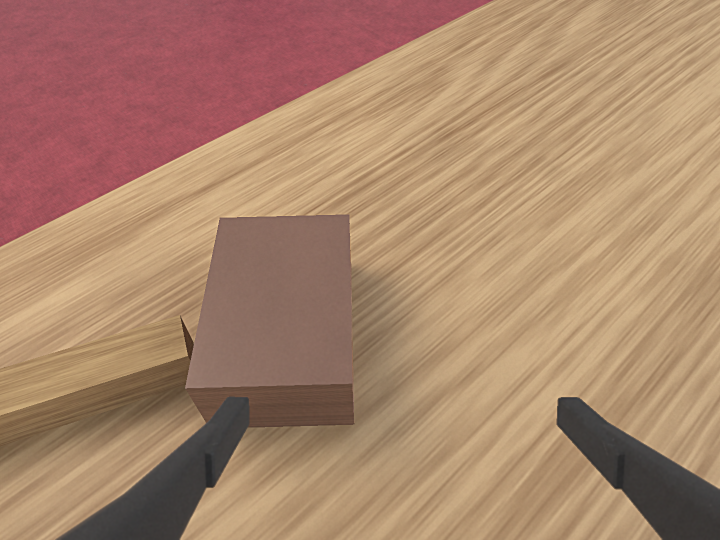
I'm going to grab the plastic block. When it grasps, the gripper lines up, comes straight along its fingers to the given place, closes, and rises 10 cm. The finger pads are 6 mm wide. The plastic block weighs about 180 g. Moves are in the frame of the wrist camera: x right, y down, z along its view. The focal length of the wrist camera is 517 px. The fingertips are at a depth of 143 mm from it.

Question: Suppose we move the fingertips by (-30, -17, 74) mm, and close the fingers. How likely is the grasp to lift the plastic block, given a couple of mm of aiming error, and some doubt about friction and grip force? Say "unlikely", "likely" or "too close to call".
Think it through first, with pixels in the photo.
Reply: Open fingertips: (216, 321) and (417, 321)
Their height above the table: 28 mm
Way in: a finger hits the plastic block at (200, 342).
Answer: unlikely
